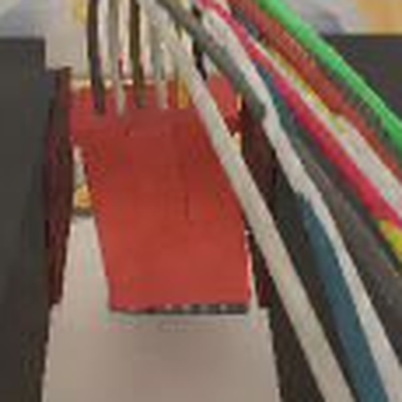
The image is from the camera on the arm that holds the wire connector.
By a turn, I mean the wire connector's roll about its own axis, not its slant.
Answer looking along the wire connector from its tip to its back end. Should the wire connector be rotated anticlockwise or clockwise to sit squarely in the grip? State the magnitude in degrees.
clockwise, 1.5 deg
